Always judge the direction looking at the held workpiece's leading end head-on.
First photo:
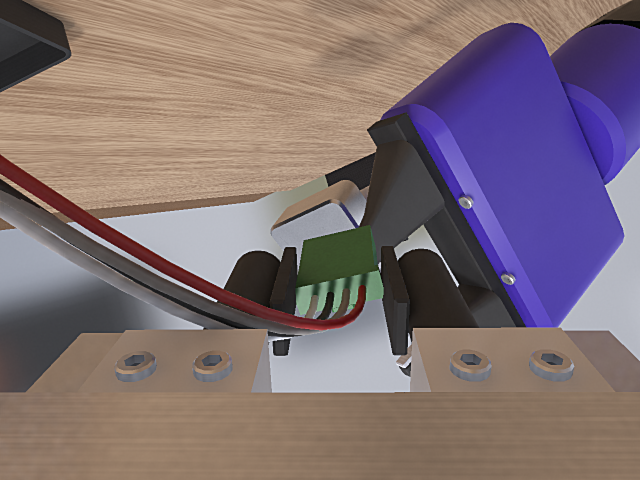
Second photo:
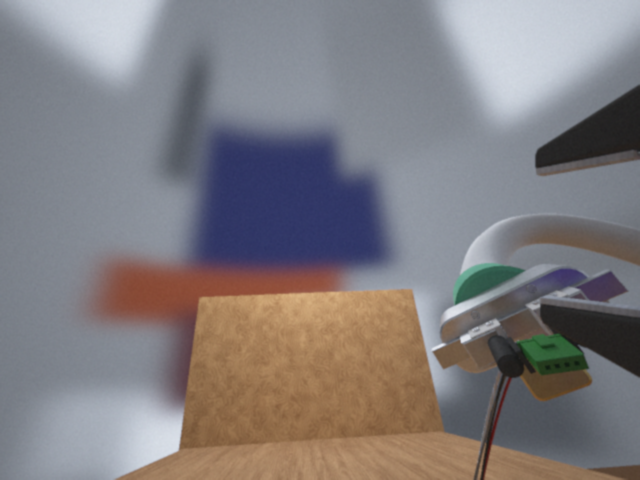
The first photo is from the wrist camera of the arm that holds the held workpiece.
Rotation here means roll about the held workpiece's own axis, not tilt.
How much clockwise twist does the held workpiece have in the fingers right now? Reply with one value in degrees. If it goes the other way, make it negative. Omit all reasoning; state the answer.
14
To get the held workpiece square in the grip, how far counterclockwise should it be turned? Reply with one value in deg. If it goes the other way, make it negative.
14
